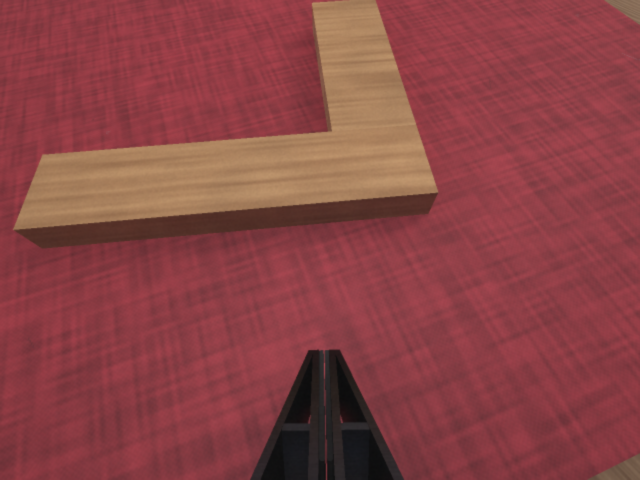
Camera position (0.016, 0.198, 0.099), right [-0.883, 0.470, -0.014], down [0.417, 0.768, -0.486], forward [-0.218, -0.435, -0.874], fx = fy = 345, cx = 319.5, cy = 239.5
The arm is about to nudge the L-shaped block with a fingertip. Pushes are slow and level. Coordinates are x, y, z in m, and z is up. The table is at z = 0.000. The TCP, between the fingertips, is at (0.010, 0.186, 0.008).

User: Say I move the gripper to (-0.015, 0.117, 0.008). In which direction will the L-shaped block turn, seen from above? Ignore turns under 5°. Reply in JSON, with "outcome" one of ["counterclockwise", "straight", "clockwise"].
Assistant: {"outcome": "straight"}

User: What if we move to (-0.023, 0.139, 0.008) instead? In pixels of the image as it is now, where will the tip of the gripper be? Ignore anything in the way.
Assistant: (345, 188)
